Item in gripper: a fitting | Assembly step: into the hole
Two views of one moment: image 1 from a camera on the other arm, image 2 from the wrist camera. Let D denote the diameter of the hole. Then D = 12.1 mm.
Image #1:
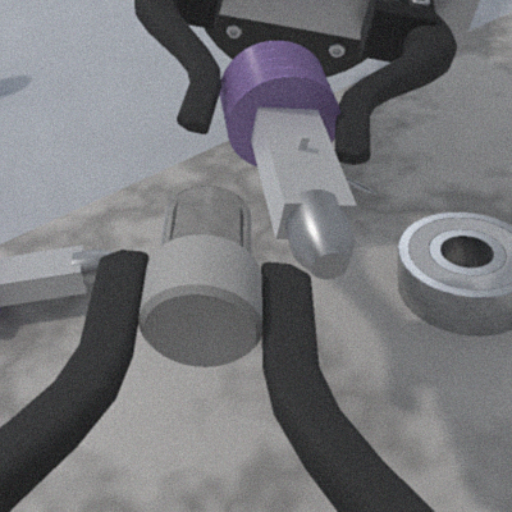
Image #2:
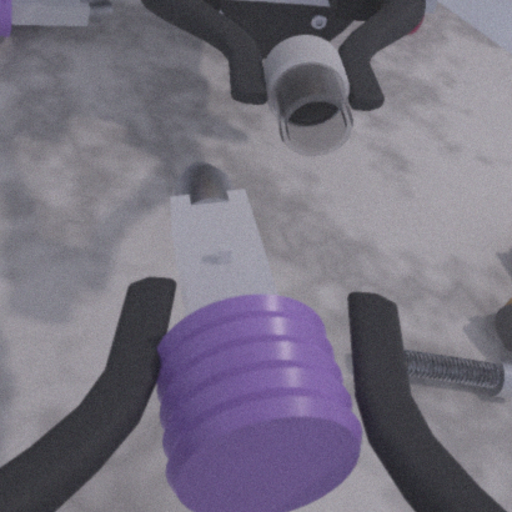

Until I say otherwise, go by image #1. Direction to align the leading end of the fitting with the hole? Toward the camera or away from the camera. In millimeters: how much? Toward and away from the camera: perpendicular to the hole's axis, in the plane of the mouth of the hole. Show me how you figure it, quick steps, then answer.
Image #1: tip at (329, 266), hole at (208, 217)
Image #2: tip at (199, 174), hole at (316, 127)
Let g be the gap along the axis, d the offset away from image #1's camera, and s the offset to the right in image #1
s ≈ 20.8 mm
In image #1 it looks -7.0 mm out along the axis: 0.68 g - 0.73 d + 0.09 s = -7.0
In image #2 it looks 3.5 mm out along the axis: 0.57 g + 0.72 d - 0.39 s = 3.5
Solving: g = 2.3 mm, d = 14.3 mm
=> toward, 14.3 mm

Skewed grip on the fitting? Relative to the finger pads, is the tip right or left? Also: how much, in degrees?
right, 15 degrees

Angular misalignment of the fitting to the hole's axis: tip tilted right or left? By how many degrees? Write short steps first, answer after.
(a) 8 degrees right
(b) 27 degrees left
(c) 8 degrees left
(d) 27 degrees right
Tip at (329, 266)
50 mm back along its center line: (279, 111)
If it were straight, that would be at (310, 111)
The difference has a component of 31.0 px left
At about 4.25 px/mm, that's 31.0 / 4.25 = 7.3 mm
Its rear end leans asin(7.3 / 50) = 8° that way, so its tip points right
=> a

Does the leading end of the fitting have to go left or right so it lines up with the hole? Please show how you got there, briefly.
Tip at (329, 266), hole at (208, 217)
Gap along the axis ≈ 2.1 mm
Pushed straight in, it lands at (331, 275)
Its miss has a component of 121.0 px right
Scale that way ≈ 5.8 px/mm
Offset = 121.0 / 5.8 = 20.9 mm
=> left
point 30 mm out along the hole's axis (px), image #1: (215, 117)
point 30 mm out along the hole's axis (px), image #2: (342, 229)
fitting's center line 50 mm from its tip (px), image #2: (249, 386)
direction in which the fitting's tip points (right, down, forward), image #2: [-0.18, -0.59, 0.79]
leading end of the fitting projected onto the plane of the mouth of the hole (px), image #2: (199, 168)

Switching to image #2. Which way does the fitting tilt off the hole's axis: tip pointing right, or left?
left

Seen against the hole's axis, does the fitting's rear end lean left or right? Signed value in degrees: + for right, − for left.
8
